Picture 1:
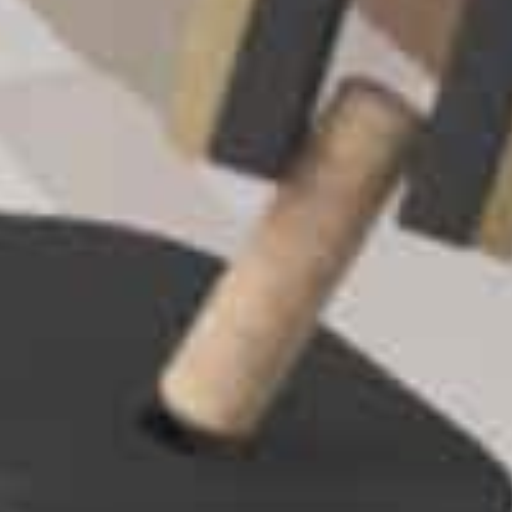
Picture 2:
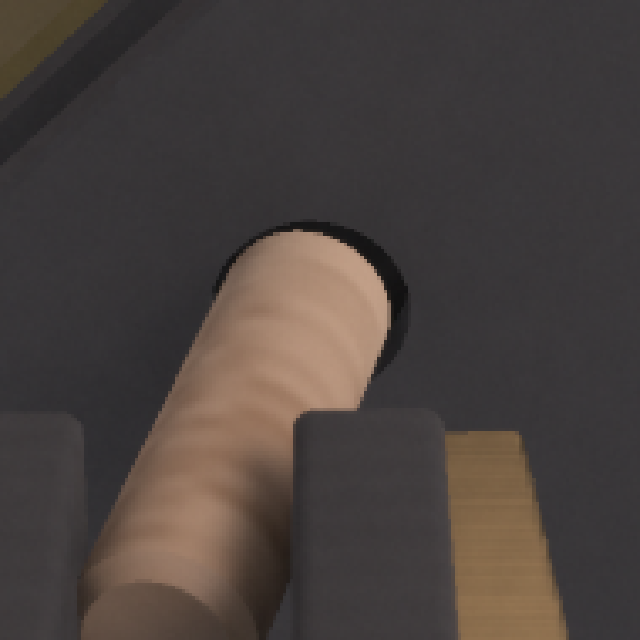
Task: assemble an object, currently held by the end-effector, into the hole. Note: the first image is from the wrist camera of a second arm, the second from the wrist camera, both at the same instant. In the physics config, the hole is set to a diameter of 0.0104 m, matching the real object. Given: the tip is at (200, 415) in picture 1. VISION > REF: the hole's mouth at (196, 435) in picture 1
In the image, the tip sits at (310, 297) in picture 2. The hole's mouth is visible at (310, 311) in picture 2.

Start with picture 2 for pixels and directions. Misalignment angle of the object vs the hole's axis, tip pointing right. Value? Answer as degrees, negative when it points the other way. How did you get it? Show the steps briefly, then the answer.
Tip at (310, 297)
30 mm back along its center line: (165, 626)
If it were straight, that would be at (311, 614)
The difference has a component of 146.7 px left
At about 23.14 px/mm, that's 146.7 / 23.14 = 6.3 mm
Its tail end leans asin(6.3 / 30) = 12° that way, so its tip points right
Answer: 12
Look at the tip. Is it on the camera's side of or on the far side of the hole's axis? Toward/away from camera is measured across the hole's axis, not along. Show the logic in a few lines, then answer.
Picture 2: tip at (310, 297), hole at (310, 311)
Picture 1: tip at (200, 415), hole at (196, 435)
Let g be the gap along the axis, d the offset away from picture 2's camera, and s the offset to the right in picture 2
s ≈ 0.0 mm
In picture 2 it looks -0.7 mm out along the axis: 0.46 g + 0.89 d = -0.7
In picture 1 it looks 1.6 mm out along the axis: 0.94 g + 0.35 d + 0.02 s = 1.6
Solving: g = 2.5 mm, d = -2.1 mm
Answer: camera's side
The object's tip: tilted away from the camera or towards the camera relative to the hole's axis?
towards
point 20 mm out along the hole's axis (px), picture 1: (266, 219)
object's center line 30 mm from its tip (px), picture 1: (381, 114)
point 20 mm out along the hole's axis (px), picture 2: (310, 508)
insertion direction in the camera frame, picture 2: [-0.02, -0.39, 0.92]
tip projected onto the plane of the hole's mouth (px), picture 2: (310, 275)
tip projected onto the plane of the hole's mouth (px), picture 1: (192, 442)
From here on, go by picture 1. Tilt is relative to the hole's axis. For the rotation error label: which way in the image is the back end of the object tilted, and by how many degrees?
Right, 12°
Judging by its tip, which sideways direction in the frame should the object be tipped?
Right
